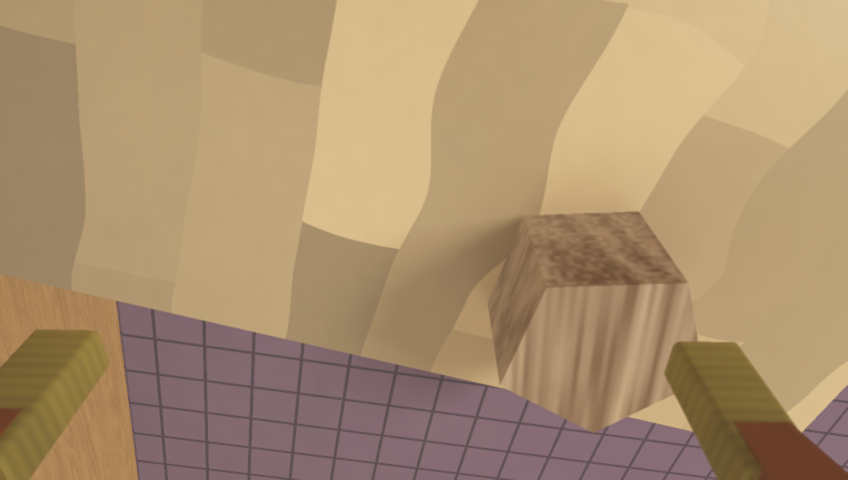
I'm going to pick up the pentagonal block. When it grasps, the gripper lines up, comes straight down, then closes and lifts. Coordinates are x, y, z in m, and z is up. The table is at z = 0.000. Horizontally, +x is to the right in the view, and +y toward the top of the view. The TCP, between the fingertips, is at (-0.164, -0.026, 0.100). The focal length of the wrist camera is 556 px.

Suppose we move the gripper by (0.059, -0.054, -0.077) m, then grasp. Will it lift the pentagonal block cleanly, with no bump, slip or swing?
Yes.

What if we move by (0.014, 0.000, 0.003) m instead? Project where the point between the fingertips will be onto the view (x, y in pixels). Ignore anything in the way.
(471, 363)

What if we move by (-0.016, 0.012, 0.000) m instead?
(280, 294)
